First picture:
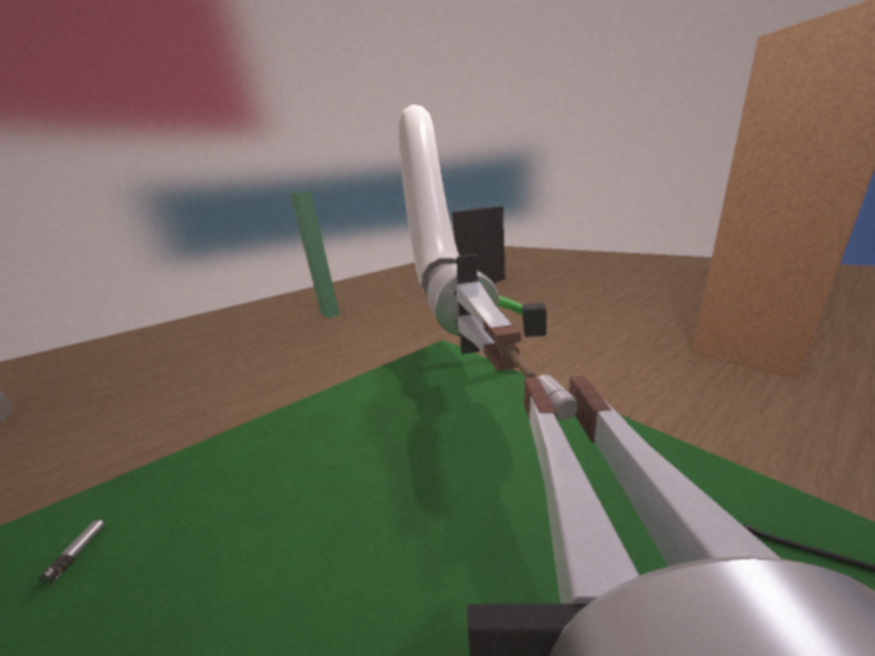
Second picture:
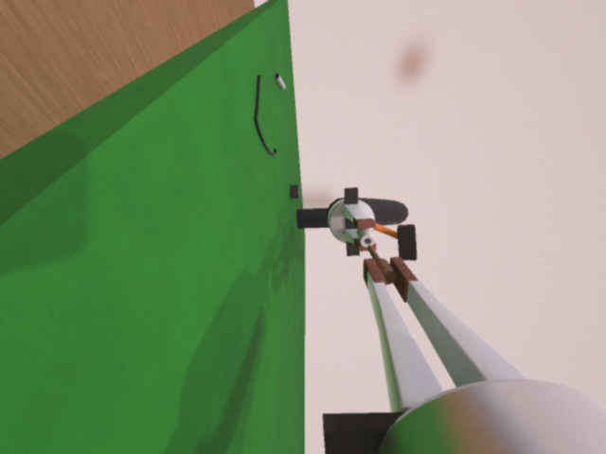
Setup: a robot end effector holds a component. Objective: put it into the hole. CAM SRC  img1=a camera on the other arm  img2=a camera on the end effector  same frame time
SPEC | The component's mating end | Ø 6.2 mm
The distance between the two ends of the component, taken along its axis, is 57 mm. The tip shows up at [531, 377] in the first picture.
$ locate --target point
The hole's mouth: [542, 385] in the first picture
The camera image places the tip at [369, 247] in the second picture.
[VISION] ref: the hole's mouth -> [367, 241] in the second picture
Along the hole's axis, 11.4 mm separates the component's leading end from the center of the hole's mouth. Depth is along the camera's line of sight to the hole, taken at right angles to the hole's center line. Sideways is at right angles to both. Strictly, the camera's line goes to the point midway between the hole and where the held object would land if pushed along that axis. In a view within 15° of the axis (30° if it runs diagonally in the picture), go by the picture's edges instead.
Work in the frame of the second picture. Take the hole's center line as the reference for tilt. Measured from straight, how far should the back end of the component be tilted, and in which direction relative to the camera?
2°, away from the camera
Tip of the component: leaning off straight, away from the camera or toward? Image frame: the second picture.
Away
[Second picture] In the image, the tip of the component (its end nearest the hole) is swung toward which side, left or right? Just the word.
left
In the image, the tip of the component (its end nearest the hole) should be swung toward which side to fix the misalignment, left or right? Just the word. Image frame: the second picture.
right
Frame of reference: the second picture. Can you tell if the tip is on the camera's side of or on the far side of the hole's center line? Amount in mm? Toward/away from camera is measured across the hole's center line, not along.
1.3 mm to the far side
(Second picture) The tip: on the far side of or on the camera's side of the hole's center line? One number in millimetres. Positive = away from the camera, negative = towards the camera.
+1.3
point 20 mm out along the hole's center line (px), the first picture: [527, 371]
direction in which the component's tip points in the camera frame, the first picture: [0.15, 0.36, -0.92]
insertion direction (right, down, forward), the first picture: [0.19, 0.32, -0.93]
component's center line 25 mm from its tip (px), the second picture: [376, 258]
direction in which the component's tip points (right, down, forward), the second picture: [0.04, -0.33, 0.94]
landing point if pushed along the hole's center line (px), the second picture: [367, 242]
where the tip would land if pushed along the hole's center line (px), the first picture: [540, 385]
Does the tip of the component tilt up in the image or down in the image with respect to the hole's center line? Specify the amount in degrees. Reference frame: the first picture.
3 deg down
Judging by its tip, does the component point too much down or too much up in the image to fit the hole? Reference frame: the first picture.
down
